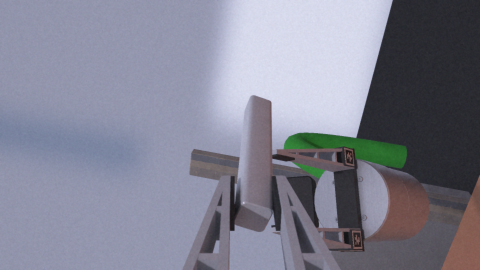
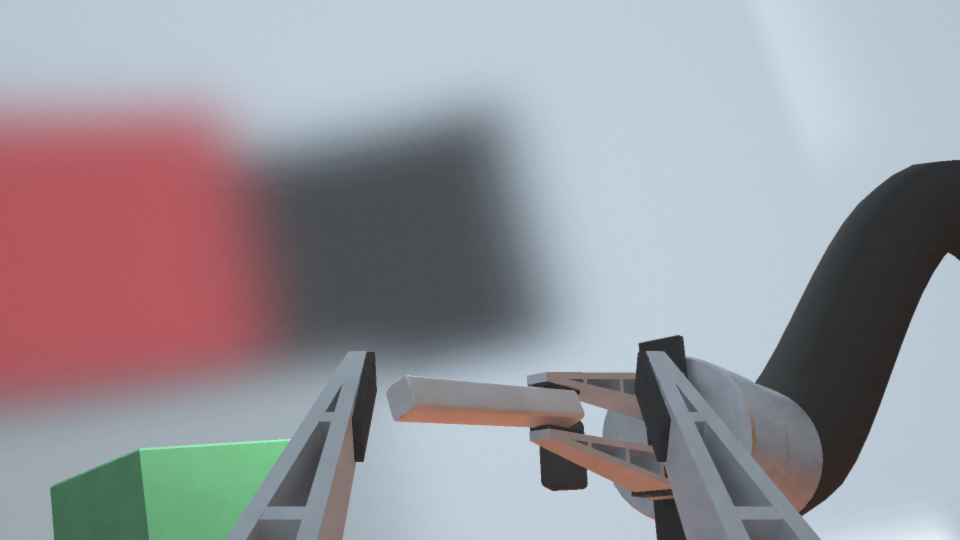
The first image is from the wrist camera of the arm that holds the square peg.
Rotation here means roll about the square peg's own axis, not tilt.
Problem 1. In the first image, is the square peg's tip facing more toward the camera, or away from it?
Away
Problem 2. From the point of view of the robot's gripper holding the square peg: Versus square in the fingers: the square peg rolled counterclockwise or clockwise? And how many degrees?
19° clockwise
